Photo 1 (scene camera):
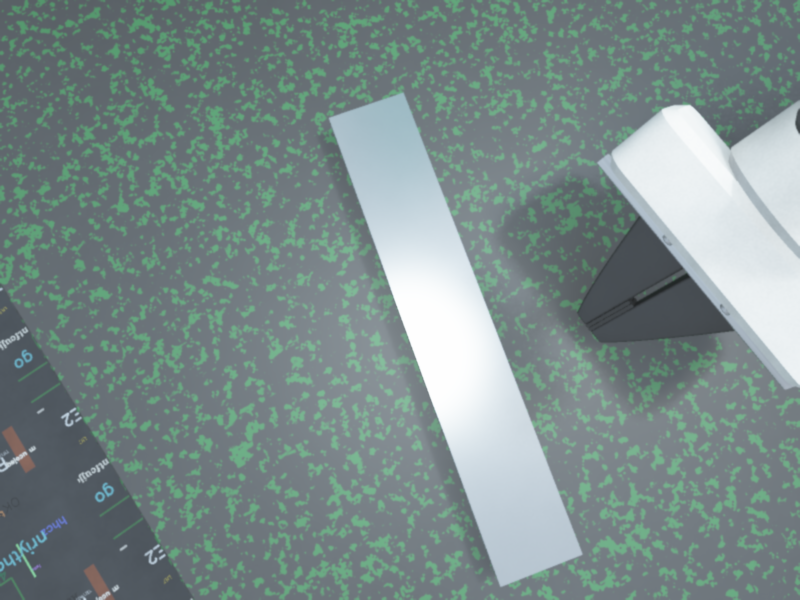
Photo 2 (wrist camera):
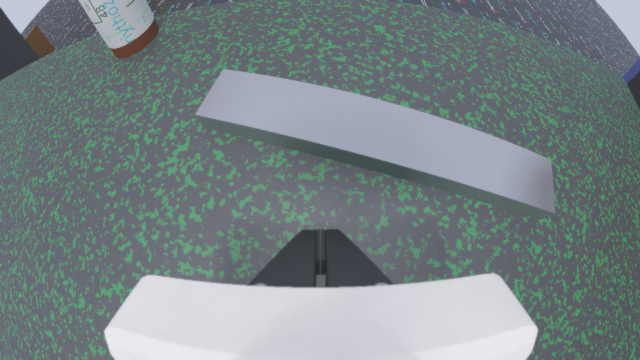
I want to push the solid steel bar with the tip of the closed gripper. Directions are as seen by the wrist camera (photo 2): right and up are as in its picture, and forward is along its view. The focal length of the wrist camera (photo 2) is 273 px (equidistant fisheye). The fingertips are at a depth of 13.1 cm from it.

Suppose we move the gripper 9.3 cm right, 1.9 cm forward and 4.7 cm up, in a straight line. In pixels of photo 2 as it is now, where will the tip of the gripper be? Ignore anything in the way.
[470, 149]

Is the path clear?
No.
